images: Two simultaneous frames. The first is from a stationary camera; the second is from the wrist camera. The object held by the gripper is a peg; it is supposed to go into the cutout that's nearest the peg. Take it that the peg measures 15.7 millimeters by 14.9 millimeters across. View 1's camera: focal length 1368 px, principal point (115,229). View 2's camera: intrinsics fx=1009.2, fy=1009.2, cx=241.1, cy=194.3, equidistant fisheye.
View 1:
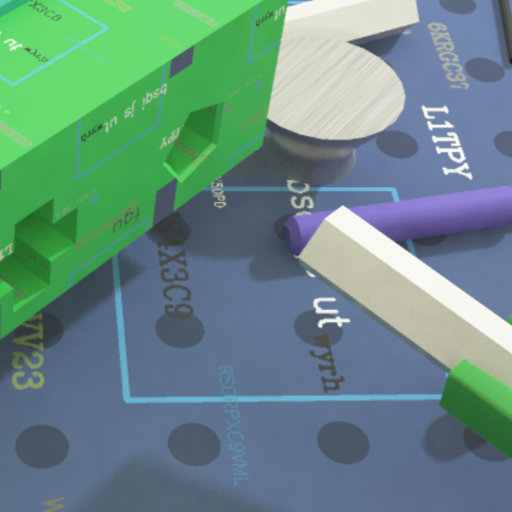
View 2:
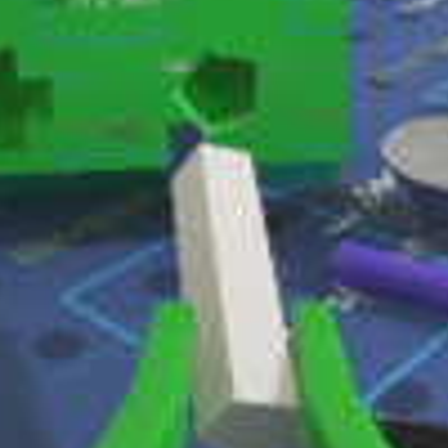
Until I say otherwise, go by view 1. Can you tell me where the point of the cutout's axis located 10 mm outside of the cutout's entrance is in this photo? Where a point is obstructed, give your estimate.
(230,163)
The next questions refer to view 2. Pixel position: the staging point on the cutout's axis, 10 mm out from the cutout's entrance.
(221,110)
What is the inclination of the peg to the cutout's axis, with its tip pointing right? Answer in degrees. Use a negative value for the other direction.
-5
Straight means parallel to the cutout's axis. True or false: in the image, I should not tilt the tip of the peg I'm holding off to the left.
True
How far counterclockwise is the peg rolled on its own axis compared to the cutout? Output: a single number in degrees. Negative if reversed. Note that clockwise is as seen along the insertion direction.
-2
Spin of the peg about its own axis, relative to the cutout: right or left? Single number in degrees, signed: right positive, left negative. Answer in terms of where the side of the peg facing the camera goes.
2
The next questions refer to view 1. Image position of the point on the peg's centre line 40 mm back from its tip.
(478,352)
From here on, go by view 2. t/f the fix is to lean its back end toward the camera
true
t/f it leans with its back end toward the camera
false
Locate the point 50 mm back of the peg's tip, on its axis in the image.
(243,369)
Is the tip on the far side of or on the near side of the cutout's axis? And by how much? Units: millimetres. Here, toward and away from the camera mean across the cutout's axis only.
far side, 2.7 mm
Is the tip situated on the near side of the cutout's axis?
no
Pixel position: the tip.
(214,176)
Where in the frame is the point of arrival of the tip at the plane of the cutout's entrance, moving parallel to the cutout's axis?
(214,103)
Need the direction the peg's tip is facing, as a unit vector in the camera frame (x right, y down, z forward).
[-0.11, -0.61, 0.78]
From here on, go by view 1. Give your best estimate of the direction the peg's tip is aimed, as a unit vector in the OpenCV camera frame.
[-0.76, -0.58, 0.28]
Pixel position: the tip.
(318,236)
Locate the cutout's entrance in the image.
(195,141)
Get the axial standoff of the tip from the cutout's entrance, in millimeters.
35.7 mm
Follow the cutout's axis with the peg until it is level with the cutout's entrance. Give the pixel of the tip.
(189,154)
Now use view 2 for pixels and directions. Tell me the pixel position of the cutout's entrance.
(220,92)
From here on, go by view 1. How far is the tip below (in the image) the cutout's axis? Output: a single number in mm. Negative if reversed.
3.0
